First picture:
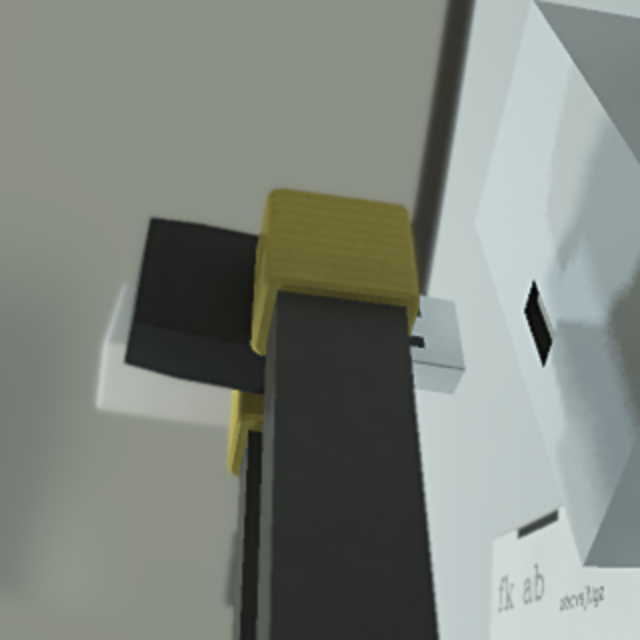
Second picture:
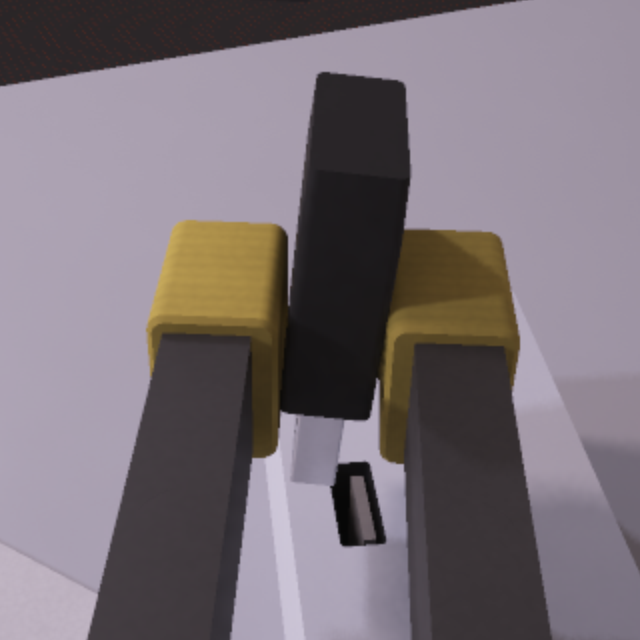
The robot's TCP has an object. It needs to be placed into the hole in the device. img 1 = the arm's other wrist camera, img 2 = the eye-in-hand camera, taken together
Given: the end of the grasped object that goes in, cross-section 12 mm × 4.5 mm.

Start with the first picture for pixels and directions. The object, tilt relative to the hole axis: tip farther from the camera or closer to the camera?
farther

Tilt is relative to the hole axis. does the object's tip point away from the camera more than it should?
yes

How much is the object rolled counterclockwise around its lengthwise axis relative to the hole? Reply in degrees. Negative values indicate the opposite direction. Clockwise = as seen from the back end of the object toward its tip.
-8.8

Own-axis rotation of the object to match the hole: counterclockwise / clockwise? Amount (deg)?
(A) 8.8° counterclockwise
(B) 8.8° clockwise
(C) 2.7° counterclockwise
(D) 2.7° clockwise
A

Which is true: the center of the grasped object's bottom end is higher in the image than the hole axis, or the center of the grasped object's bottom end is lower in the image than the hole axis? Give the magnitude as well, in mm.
lower, 4 mm

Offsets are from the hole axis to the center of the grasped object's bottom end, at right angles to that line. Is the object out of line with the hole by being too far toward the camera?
No

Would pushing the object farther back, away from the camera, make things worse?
Yes

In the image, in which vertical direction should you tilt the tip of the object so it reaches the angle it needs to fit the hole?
Up

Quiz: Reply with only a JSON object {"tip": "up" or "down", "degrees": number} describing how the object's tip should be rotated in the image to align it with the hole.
{"tip": "up", "degrees": 3.2}
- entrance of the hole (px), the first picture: (538, 322)
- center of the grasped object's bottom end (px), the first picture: (454, 347)
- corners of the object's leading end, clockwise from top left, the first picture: (455, 300), (467, 369), (454, 396), (443, 326)
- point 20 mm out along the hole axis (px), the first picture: (373, 303)
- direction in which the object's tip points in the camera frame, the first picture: [0.96, 0.22, 0.16]
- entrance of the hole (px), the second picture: (355, 502)
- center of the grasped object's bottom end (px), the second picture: (314, 444)
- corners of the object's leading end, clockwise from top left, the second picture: (295, 403), (336, 408), (334, 488), (289, 483)
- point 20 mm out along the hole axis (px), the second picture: (364, 362)
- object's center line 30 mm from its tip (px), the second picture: (349, 201)
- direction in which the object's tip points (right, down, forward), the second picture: [-0.11, 0.79, 0.60]
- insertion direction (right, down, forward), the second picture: [-0.02, 0.81, 0.59]
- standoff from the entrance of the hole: 9 mm
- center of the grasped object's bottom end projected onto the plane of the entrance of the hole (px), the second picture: (312, 504)
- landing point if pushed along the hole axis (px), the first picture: (528, 354)

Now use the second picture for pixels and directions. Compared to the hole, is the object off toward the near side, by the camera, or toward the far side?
Toward the near side, 1 mm.

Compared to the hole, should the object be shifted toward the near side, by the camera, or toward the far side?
Toward the far side, 1 mm.
